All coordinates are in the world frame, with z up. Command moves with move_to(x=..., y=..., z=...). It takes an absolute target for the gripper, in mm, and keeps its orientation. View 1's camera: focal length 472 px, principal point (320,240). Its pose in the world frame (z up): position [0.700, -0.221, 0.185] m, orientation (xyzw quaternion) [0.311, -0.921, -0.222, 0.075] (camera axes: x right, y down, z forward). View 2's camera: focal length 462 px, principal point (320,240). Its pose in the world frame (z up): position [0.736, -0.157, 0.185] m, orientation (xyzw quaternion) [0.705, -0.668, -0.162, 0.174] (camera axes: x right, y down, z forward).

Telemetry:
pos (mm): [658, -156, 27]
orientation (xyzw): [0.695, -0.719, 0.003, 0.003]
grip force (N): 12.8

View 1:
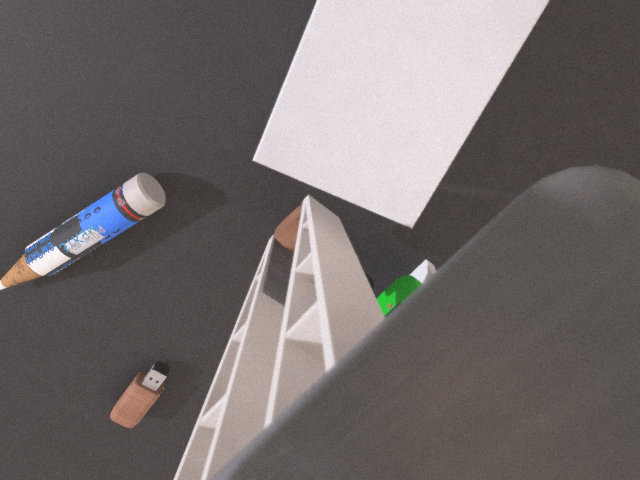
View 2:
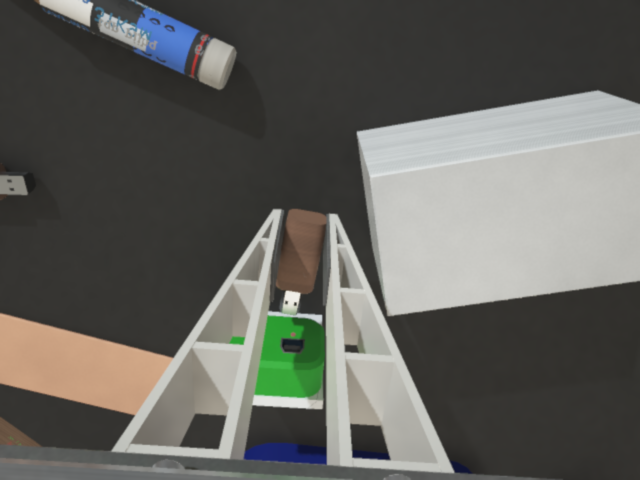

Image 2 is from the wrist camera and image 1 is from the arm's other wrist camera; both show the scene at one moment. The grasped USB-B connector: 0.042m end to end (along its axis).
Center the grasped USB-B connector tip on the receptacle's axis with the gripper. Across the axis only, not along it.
move_to(x=658, y=-158, z=38)
